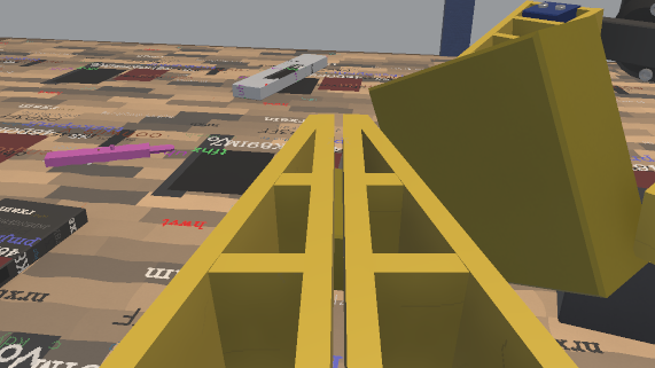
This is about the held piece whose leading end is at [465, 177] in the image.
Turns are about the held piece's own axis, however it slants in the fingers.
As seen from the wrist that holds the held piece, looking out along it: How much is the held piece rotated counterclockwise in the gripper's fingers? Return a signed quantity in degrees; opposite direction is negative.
-24.4
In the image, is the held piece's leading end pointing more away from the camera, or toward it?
toward
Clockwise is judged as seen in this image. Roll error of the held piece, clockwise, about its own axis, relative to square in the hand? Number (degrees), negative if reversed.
-24.4
